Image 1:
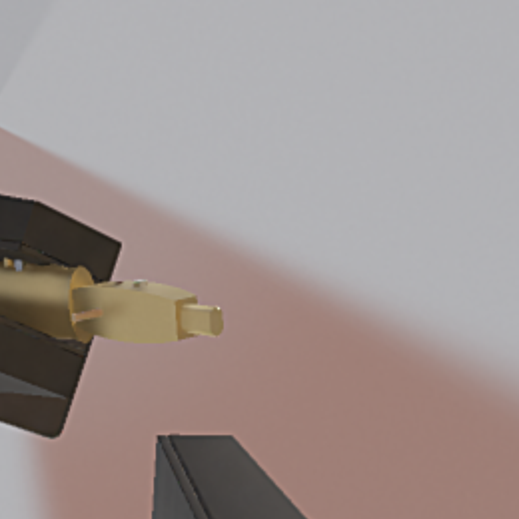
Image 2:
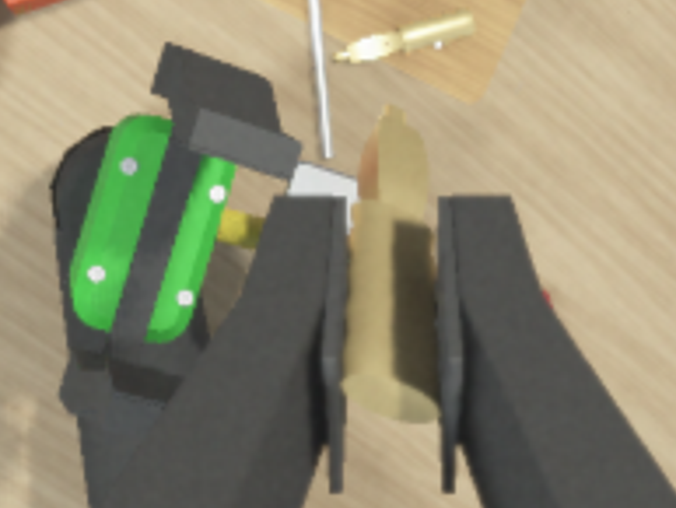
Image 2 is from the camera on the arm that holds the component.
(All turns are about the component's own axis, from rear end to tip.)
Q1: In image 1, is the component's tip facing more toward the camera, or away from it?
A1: Toward

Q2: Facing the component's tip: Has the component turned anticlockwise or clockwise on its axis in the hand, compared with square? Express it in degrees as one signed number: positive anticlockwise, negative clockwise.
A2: 29

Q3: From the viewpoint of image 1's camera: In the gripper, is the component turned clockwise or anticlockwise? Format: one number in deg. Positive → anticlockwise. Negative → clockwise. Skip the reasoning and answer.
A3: 29
